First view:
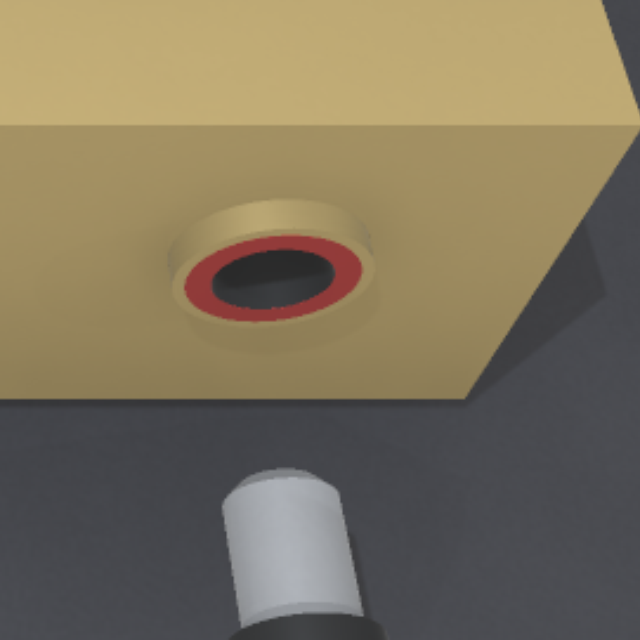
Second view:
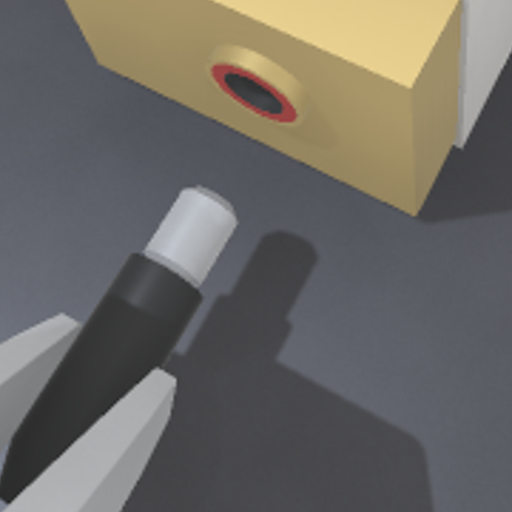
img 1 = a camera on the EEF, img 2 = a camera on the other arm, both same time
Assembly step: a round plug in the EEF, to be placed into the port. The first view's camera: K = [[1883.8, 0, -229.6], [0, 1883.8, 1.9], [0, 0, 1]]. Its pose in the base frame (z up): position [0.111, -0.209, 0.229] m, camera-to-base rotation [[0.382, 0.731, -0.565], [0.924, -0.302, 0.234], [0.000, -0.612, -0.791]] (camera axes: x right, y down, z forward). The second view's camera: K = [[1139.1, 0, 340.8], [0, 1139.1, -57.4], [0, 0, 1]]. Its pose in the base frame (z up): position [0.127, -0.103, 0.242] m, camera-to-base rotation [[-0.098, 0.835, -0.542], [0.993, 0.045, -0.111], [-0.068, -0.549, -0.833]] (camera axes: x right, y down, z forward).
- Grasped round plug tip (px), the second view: (214, 199)
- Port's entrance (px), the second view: (253, 93)
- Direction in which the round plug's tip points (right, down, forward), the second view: [0.47, -0.74, 0.48]
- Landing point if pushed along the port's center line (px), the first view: (251, 333)

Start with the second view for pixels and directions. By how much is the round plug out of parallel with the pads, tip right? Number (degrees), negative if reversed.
0
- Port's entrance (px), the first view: (272, 279)
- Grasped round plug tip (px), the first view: (277, 486)
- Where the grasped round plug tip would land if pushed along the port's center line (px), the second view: (262, 120)

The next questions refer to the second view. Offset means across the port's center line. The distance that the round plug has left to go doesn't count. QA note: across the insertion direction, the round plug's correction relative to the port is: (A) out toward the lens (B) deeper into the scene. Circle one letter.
A

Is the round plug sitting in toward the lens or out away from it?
out
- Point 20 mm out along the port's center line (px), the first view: (311, 492)

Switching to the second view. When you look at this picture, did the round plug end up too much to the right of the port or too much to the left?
right

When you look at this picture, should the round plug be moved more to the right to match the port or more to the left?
left
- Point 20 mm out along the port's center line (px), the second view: (185, 202)

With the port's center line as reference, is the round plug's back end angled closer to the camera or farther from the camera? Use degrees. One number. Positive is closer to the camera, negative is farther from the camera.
1
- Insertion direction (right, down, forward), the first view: [0.00, -0.79, 0.61]
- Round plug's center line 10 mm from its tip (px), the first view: (297, 596)
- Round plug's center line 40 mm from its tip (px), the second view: (66, 438)
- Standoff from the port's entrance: 15.1 mm

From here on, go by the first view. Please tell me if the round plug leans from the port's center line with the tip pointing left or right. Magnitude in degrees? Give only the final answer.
0 deg
